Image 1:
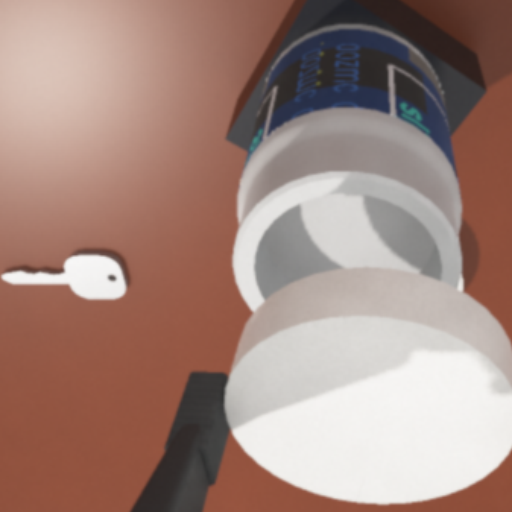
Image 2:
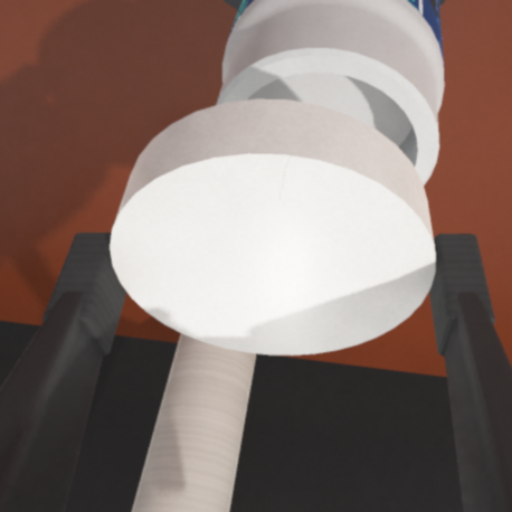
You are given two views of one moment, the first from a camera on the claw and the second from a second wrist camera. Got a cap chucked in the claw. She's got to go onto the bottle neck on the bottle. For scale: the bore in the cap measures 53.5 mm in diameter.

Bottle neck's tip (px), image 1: (348, 273)
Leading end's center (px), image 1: (377, 372)
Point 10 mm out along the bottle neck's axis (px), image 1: (347, 301)
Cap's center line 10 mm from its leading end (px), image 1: (373, 409)
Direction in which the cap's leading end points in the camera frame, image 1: [0.04, -0.69, 0.72]
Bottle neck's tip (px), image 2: (323, 153)
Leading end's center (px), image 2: (279, 223)
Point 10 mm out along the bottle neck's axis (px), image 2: (319, 184)
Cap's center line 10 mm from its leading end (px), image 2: (276, 263)
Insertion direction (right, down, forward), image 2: [0.09, -0.80, 0.59]
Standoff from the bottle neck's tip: 26 mm
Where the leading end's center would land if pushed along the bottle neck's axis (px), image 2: (296, 133)
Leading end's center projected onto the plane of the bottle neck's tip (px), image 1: (376, 291)
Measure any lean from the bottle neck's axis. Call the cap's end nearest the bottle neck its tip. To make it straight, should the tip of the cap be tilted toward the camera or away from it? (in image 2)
The tip should be tilted 3° toward the camera.
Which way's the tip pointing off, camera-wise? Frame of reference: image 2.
Away from the camera.
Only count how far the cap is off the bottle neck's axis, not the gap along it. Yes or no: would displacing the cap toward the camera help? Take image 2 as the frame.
No
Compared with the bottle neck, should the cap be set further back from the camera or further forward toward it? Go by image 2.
Further back
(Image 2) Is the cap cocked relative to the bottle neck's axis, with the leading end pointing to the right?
No
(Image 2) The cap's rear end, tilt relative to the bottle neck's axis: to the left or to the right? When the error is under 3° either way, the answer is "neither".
Right
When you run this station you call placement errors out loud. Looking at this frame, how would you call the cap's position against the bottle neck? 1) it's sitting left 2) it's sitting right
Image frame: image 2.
1
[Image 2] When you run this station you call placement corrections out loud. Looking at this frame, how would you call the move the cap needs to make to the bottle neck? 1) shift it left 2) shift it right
2
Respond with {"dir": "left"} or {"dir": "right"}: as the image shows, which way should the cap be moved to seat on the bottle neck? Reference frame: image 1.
{"dir": "left"}
